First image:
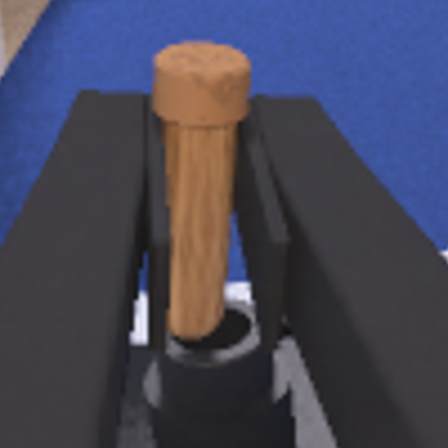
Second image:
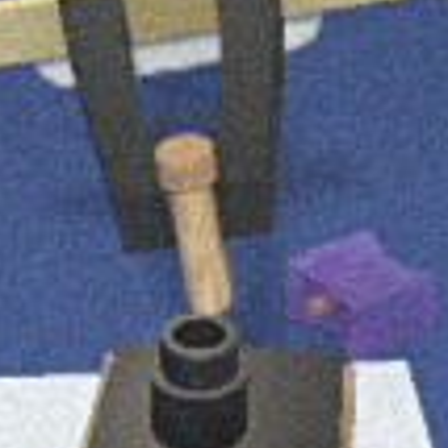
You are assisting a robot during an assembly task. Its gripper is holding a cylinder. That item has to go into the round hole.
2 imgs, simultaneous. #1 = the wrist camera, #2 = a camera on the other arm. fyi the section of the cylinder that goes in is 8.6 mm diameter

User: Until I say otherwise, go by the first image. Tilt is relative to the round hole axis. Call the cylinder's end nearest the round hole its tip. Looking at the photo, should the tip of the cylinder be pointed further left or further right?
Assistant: It should be pointed further right.
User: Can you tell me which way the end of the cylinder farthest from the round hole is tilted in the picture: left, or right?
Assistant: Right
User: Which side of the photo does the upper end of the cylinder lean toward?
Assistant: The right.
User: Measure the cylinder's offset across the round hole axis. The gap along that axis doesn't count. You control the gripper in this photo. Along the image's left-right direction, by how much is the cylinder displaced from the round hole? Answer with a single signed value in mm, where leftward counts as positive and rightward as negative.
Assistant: +2.9 mm
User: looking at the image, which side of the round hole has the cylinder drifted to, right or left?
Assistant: left
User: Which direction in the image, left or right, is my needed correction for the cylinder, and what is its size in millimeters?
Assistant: Right, 2.9 mm
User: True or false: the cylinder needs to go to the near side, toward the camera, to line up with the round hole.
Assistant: False
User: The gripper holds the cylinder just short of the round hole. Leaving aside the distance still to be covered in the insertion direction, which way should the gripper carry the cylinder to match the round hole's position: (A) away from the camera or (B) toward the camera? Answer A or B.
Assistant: A
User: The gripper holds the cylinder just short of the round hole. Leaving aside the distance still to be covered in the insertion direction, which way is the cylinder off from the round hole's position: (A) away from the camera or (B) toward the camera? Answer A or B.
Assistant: B
